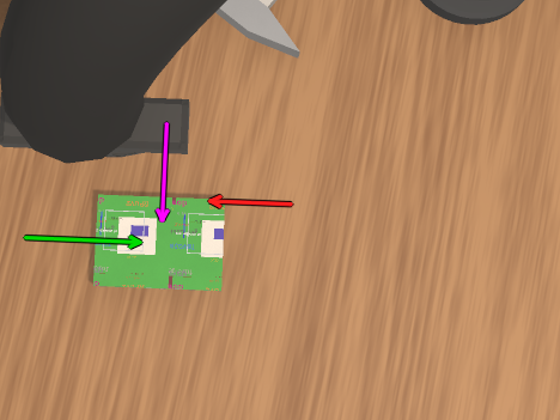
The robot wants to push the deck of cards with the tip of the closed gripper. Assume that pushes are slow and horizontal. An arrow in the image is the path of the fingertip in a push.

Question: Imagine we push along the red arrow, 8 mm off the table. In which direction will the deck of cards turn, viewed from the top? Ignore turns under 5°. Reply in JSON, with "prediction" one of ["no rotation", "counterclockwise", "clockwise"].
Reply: {"prediction": "counterclockwise"}
